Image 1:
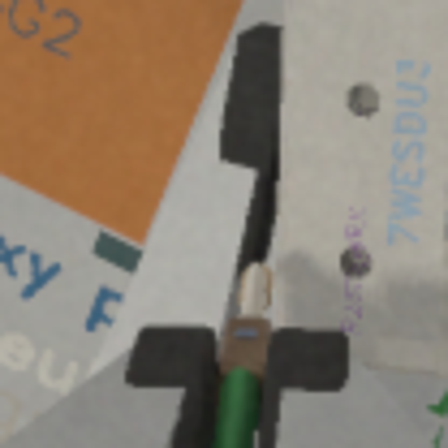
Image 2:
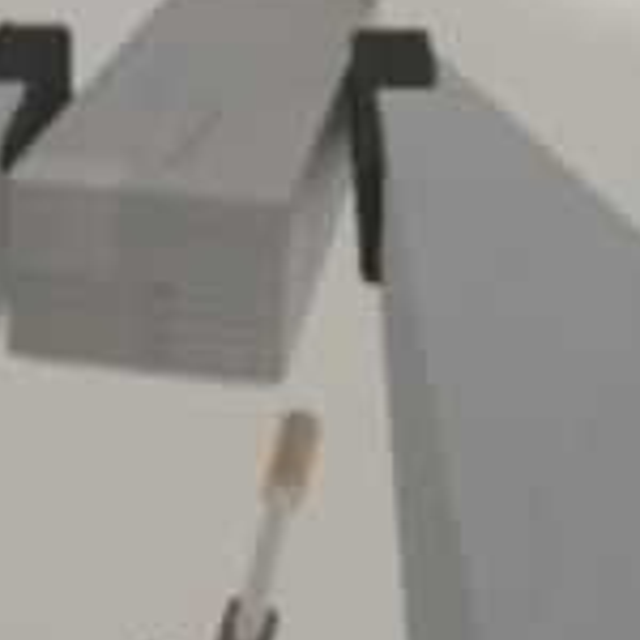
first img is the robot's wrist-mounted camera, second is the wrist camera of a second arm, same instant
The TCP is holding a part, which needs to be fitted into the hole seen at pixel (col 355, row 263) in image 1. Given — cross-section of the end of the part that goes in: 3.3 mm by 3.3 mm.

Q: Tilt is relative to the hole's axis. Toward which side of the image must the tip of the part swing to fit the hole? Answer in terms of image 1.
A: Right
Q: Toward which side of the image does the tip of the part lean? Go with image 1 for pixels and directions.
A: Left
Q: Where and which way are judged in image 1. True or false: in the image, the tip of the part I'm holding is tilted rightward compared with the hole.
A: False
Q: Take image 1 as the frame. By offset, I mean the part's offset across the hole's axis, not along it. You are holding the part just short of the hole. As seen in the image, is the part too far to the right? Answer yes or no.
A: No
